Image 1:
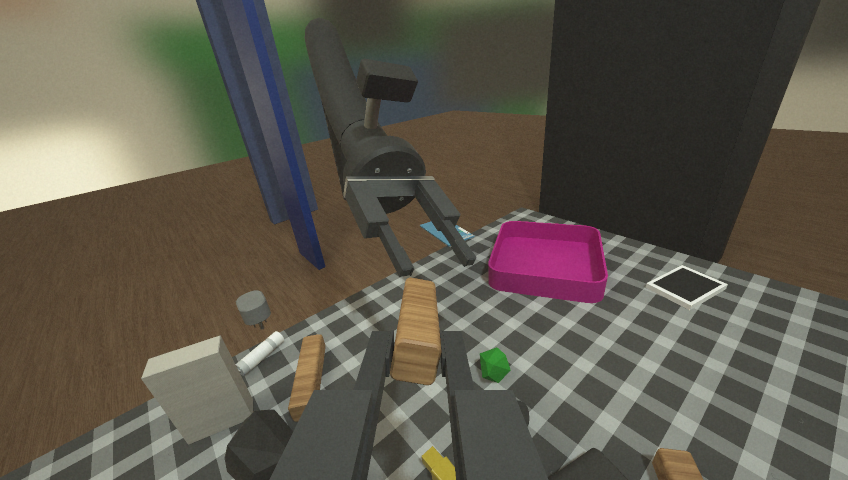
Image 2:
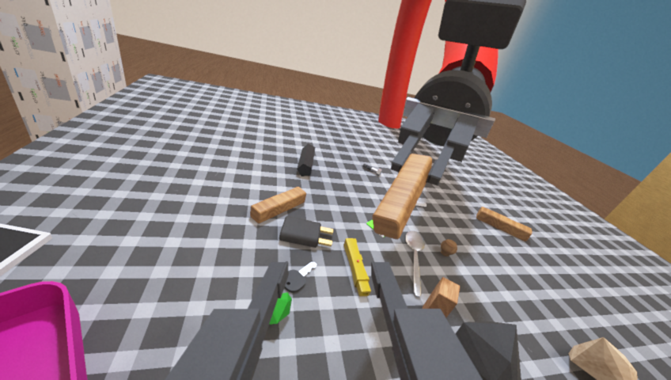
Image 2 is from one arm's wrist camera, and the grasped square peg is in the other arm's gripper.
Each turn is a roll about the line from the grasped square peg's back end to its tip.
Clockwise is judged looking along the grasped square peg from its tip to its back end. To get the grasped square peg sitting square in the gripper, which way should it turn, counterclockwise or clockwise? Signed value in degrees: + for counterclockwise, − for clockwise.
-11
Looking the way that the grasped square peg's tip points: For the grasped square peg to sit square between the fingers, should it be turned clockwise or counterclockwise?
Counterclockwise
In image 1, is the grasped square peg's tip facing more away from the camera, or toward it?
Away
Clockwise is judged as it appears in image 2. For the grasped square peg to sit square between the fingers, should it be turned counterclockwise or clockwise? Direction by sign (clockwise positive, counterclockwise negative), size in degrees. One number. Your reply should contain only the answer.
11
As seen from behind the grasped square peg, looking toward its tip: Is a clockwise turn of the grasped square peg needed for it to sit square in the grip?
No
